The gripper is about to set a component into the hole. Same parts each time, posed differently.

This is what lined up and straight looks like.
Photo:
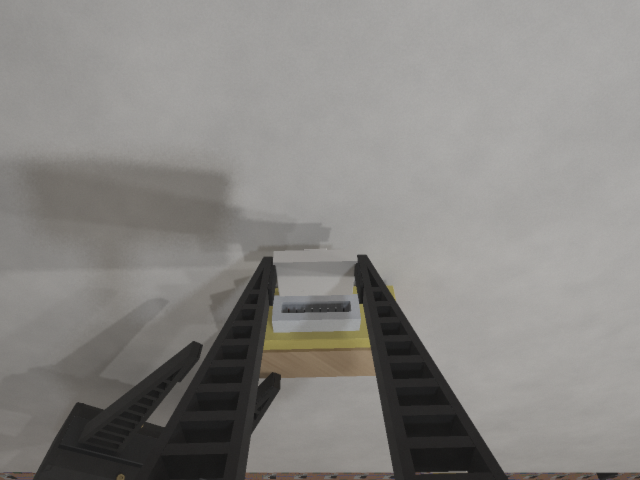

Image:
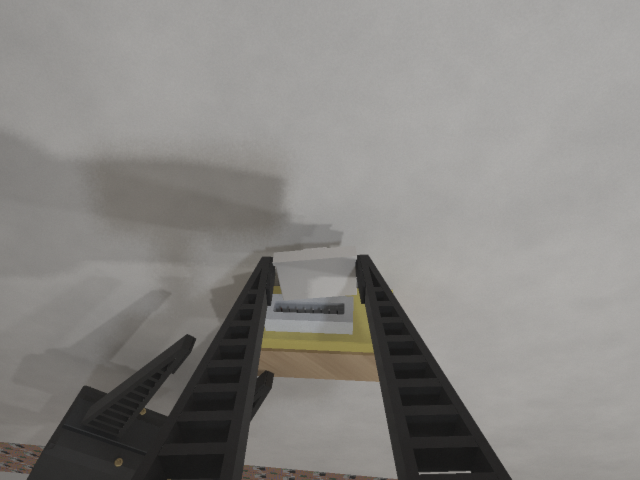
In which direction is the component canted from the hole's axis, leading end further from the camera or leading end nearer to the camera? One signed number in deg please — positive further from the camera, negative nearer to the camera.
-7
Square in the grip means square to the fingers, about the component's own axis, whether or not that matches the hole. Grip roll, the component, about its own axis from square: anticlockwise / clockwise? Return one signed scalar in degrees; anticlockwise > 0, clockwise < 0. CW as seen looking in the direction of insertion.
0
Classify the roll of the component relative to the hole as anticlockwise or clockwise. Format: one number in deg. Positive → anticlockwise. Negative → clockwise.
5
